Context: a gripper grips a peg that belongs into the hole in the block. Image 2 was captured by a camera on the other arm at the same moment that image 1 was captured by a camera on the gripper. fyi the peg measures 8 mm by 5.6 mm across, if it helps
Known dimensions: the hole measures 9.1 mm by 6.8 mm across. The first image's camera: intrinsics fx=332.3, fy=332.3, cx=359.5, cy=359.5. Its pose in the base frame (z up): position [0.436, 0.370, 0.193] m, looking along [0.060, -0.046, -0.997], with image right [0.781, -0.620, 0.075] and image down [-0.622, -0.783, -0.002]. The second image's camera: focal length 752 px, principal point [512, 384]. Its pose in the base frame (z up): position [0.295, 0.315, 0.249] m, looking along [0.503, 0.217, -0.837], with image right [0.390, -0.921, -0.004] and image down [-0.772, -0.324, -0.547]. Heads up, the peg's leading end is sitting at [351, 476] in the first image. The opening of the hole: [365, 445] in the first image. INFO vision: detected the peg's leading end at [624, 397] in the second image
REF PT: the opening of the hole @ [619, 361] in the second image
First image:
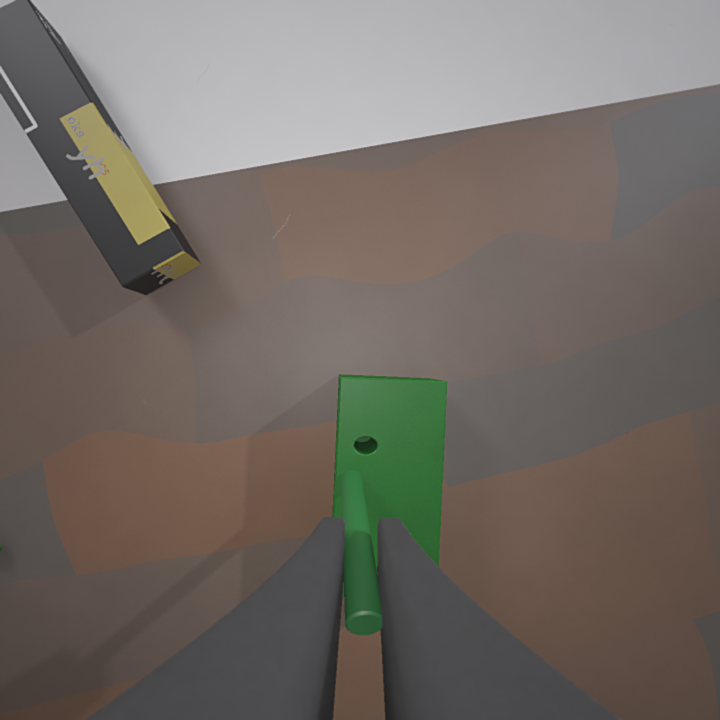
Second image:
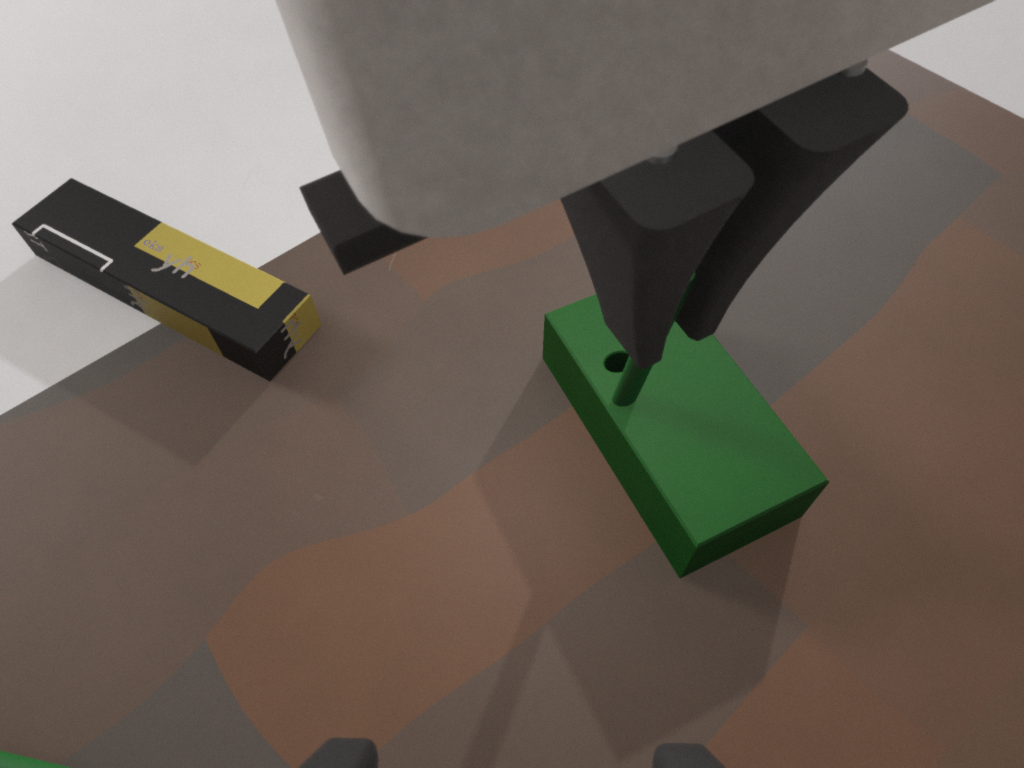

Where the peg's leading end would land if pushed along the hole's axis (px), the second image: [624, 398]
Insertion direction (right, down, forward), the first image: [-0.08, 0.00, 1.00]

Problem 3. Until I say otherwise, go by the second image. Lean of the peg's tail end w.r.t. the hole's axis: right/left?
Right
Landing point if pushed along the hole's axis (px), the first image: [351, 476]
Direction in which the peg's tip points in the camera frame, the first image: [-0.07, -0.14, 0.99]

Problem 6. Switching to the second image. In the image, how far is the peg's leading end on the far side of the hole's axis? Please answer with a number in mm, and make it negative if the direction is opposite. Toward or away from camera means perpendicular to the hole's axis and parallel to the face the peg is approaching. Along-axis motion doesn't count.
-12.3

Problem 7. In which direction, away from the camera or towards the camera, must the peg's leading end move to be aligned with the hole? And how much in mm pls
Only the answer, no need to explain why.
Away, 12.3 mm
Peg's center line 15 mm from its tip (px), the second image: [635, 373]

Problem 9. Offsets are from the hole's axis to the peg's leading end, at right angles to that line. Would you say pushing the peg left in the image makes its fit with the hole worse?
No

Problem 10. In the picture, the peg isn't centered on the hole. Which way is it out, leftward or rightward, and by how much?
Rightward, 3.7 mm
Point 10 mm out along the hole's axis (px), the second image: [623, 341]

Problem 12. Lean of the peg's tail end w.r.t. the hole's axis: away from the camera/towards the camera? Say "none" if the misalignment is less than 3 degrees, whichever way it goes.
Towards

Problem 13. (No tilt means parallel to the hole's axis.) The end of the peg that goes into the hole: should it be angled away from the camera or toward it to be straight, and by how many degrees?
Toward the camera, 6°
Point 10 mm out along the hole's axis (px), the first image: [368, 453]
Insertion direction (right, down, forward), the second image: [0.00, 0.55, 0.84]

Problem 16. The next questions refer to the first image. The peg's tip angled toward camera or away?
toward

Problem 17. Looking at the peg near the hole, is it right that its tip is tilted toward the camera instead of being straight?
Yes
